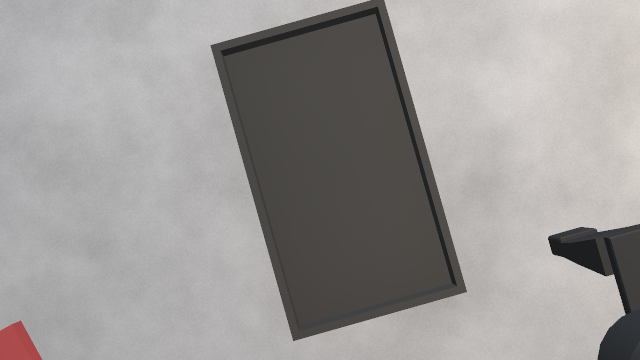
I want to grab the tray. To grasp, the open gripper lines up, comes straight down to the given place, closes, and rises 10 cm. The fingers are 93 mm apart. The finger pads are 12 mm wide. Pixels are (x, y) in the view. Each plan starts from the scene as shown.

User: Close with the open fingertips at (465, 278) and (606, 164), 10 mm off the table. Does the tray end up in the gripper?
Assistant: No

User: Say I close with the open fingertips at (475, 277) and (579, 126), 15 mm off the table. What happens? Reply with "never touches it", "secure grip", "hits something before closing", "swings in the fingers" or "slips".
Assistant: hits something before closing

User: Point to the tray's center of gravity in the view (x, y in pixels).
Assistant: (337, 169)
